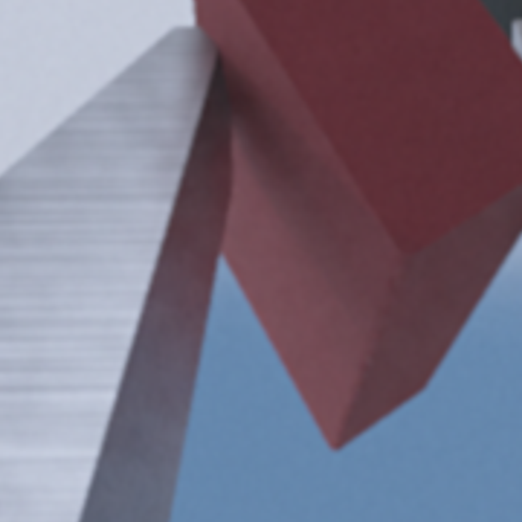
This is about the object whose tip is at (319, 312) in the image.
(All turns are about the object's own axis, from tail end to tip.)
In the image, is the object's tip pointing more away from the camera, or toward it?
away
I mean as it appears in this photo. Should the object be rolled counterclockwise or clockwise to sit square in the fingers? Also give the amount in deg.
clockwise, 32°
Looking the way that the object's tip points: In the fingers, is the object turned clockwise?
no
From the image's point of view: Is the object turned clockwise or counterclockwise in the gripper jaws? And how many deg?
counterclockwise, 32°
